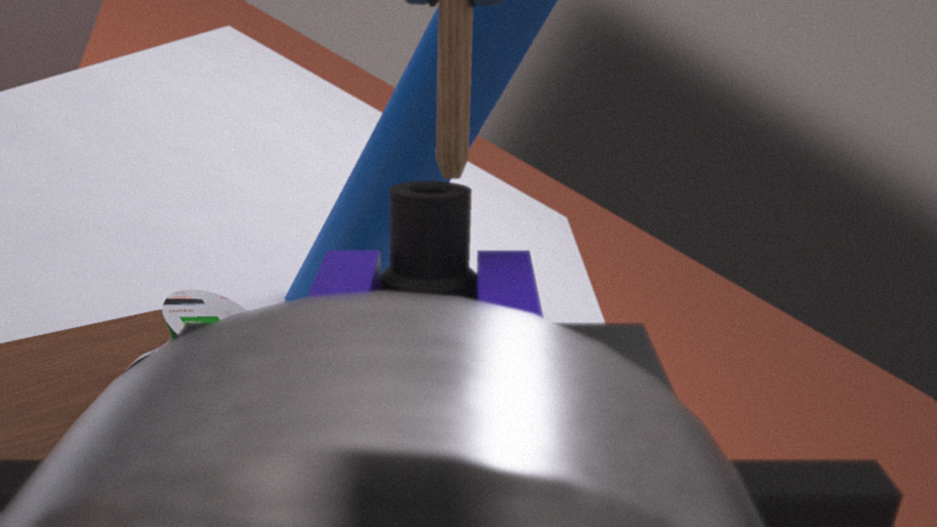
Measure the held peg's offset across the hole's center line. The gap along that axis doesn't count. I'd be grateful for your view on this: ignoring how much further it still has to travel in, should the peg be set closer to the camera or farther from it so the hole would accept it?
closer

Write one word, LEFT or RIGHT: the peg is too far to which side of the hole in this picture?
RIGHT

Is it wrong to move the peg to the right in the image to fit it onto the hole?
Yes
